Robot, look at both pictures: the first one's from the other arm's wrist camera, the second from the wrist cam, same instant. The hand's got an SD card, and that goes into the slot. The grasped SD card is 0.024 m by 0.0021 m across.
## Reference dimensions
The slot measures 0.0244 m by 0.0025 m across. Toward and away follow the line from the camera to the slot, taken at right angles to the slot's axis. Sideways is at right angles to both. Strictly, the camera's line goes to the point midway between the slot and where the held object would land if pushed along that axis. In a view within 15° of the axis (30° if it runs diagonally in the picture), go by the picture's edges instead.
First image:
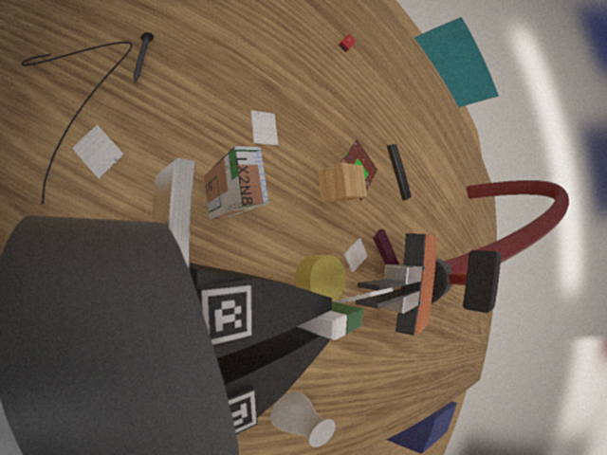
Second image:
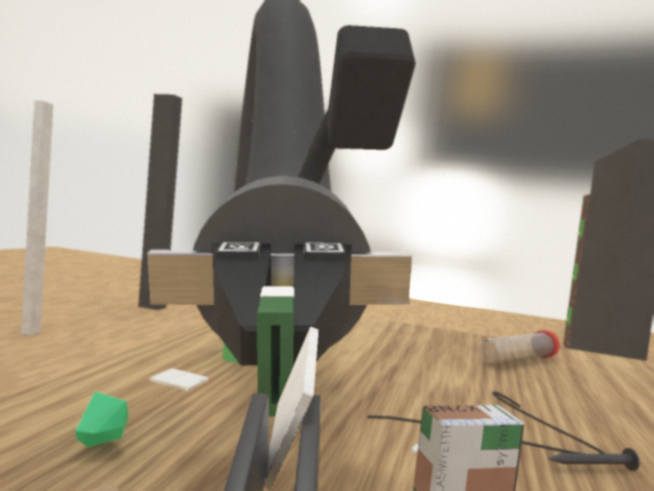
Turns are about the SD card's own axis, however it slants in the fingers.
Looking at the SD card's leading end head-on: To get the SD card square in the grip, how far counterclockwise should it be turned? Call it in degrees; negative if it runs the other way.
-21

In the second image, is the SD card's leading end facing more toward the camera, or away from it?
away
